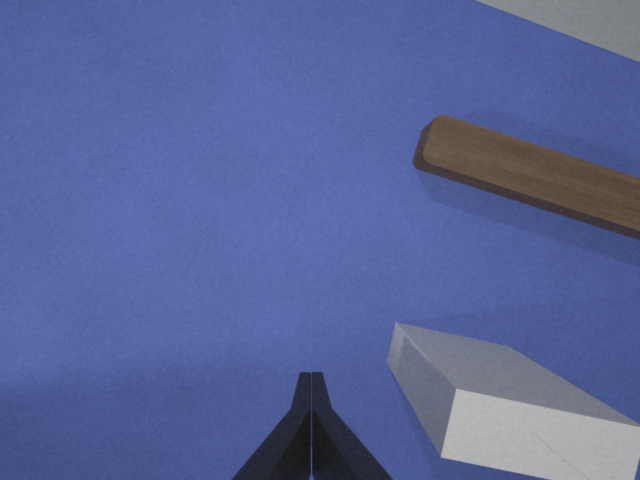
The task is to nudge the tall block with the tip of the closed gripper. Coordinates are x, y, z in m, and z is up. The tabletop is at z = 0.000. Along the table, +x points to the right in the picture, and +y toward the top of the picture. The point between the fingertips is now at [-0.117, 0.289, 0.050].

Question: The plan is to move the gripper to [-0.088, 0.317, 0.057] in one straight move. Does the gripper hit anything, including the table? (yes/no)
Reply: no

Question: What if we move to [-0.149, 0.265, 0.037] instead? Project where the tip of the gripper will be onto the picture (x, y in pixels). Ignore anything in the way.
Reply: [232, 445]

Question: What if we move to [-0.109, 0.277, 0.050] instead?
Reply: [330, 432]

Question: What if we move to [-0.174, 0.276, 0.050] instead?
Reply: [158, 437]
